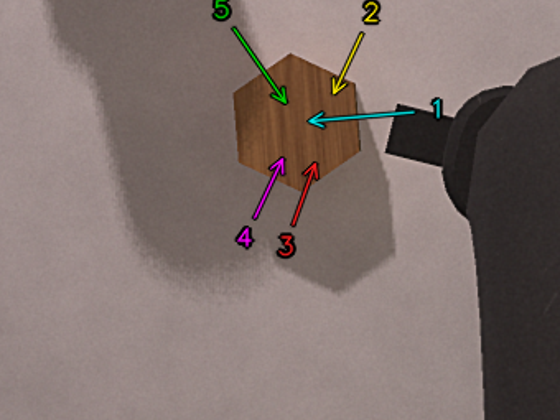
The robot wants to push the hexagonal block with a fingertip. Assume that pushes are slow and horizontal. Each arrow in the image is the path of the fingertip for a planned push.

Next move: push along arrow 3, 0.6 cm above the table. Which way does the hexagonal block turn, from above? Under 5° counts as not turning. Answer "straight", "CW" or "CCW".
CCW
